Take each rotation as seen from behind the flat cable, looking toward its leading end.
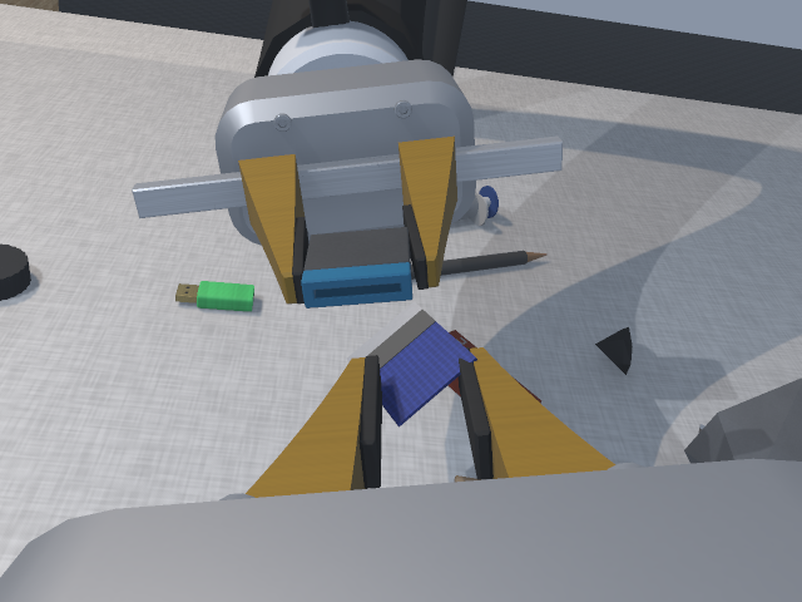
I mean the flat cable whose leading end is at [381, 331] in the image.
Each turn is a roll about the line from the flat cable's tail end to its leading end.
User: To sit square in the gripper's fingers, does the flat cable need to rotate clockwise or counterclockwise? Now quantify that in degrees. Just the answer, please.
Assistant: clockwise, 29°

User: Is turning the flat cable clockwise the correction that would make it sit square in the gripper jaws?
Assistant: yes
